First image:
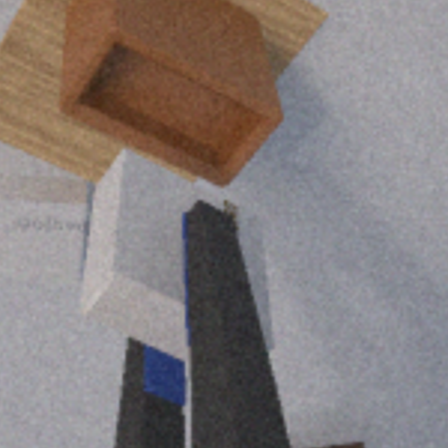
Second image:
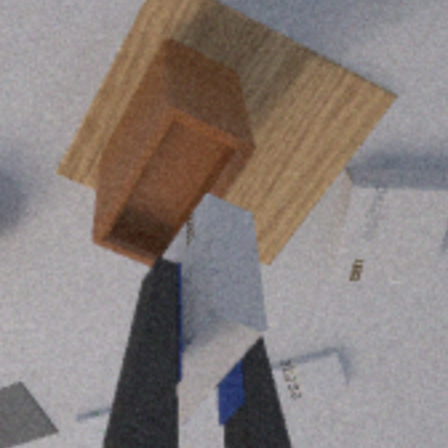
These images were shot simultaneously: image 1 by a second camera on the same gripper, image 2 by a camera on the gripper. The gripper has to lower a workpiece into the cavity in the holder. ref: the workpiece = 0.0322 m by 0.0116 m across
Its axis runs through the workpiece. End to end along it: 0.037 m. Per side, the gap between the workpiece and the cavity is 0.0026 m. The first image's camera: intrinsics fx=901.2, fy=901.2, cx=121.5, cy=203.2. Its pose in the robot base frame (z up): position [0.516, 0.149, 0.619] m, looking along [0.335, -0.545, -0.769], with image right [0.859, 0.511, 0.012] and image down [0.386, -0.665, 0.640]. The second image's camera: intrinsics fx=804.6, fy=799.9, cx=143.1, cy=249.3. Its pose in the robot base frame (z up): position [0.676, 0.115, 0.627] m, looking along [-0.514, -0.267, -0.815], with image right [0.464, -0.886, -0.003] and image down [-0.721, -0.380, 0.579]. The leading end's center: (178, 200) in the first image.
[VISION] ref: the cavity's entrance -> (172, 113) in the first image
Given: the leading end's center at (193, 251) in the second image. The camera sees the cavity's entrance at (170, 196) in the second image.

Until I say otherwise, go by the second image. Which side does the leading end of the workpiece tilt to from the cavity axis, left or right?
right
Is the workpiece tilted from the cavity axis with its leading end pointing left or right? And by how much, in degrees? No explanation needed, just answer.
right, 2 degrees
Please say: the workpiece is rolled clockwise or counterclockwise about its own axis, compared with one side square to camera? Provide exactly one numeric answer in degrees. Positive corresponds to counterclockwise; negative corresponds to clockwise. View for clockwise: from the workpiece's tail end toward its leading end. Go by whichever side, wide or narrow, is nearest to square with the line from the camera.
-31
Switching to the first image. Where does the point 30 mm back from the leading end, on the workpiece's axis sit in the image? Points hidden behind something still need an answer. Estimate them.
(177, 304)
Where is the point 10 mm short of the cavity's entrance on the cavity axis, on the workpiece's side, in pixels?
(174, 140)
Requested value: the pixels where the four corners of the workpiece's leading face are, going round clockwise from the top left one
(126, 149), (255, 216), (227, 247), (100, 184)
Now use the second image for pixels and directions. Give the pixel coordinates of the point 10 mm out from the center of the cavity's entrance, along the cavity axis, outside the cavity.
(171, 217)
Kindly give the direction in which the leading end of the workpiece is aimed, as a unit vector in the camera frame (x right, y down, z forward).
[0.03, -0.63, 0.77]
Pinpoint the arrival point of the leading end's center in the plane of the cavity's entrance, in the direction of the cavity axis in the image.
(188, 195)
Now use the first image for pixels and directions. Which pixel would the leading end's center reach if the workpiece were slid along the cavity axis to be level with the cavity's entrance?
(171, 131)
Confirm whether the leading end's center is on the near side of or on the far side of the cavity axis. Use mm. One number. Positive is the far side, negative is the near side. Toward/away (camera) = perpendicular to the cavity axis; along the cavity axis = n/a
4.6
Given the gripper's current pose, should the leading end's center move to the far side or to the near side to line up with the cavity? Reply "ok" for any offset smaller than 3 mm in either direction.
near side
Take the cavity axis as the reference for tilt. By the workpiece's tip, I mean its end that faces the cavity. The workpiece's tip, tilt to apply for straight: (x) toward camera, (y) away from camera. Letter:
x
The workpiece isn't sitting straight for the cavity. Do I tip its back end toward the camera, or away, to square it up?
Away
